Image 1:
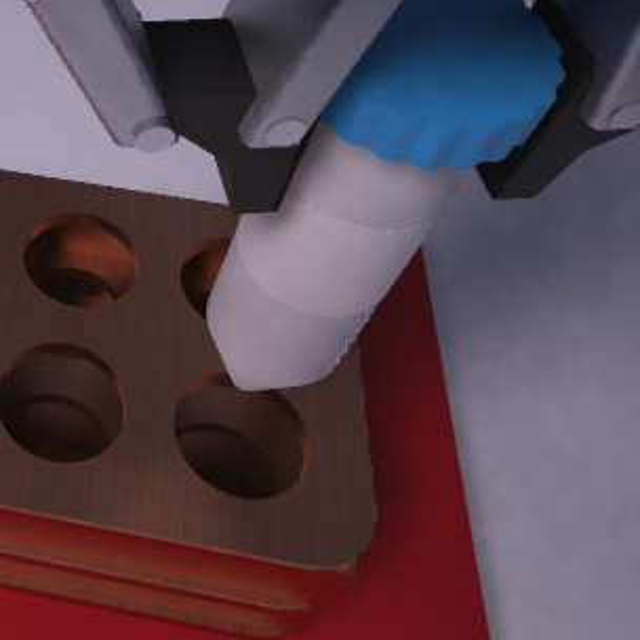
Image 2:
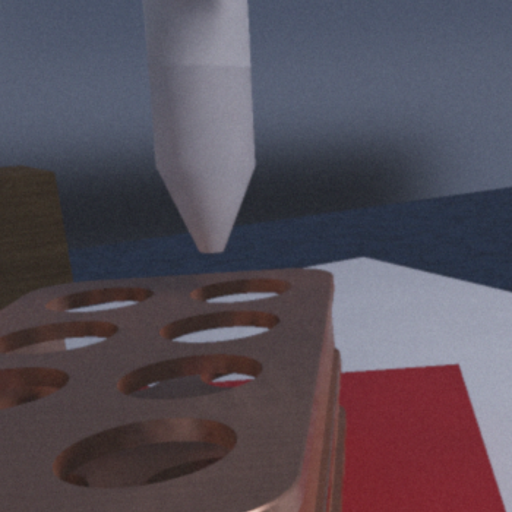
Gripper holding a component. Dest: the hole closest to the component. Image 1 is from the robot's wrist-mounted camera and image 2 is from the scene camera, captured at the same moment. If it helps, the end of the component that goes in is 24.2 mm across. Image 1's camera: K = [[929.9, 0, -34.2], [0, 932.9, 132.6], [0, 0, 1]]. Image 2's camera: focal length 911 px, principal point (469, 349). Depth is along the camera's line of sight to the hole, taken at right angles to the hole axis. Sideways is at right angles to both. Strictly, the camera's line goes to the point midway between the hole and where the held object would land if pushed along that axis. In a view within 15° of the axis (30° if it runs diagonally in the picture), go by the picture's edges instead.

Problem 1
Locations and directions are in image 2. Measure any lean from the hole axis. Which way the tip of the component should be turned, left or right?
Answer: It should be turned to the right.
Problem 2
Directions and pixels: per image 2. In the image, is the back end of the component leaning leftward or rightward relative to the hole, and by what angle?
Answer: Rightward, 3°
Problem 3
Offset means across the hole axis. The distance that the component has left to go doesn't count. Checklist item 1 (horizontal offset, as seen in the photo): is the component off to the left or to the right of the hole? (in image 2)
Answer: Left
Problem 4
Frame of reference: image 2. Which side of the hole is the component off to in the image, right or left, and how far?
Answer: Left, 6.3 mm
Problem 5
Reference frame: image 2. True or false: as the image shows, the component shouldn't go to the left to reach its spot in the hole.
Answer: True
